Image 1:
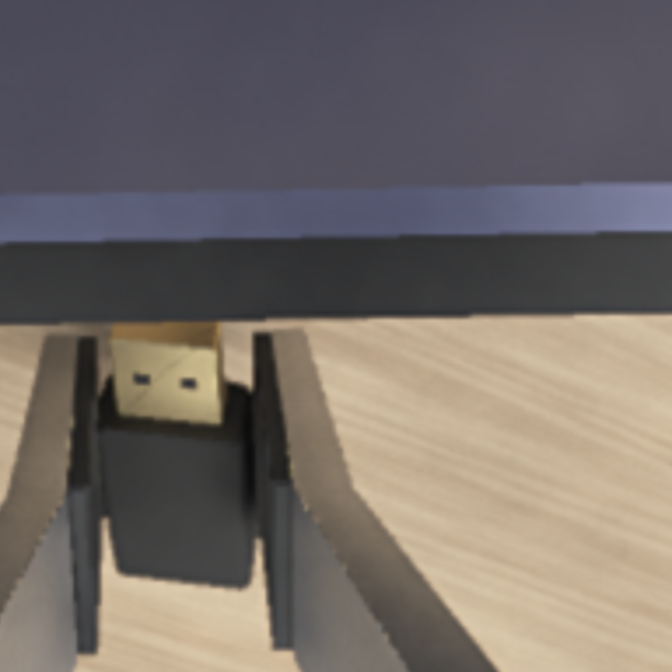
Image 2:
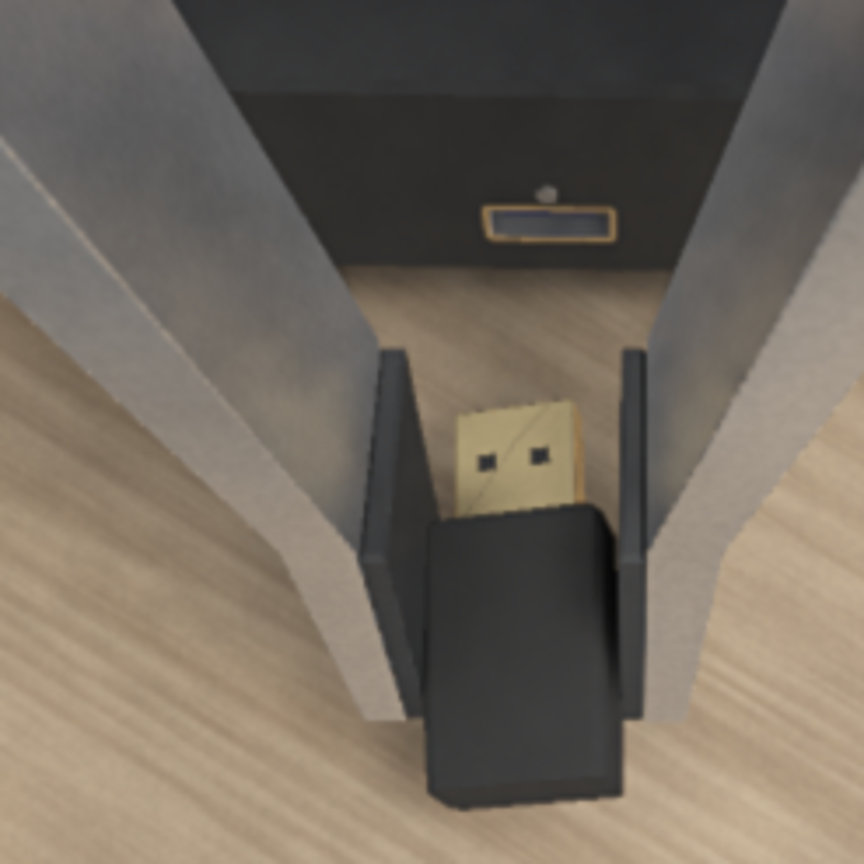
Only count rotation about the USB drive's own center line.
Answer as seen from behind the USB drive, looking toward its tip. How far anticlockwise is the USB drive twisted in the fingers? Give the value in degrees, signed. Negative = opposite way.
11

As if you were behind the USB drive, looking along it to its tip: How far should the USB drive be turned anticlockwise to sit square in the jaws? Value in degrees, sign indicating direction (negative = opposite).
-11

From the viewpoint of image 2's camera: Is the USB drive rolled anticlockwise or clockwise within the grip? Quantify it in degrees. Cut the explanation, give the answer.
anticlockwise, 11°

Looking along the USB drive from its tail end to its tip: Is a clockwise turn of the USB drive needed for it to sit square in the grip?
yes
